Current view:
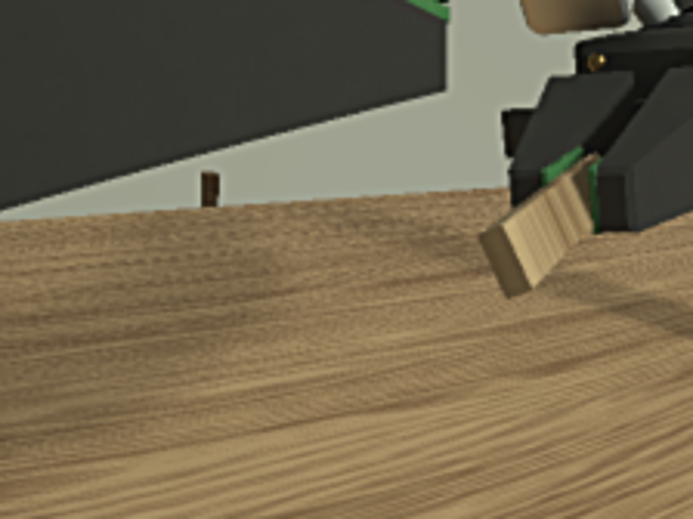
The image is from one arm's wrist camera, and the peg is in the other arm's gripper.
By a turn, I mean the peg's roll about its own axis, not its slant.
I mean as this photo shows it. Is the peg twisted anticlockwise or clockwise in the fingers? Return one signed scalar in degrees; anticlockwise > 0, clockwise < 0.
20.5
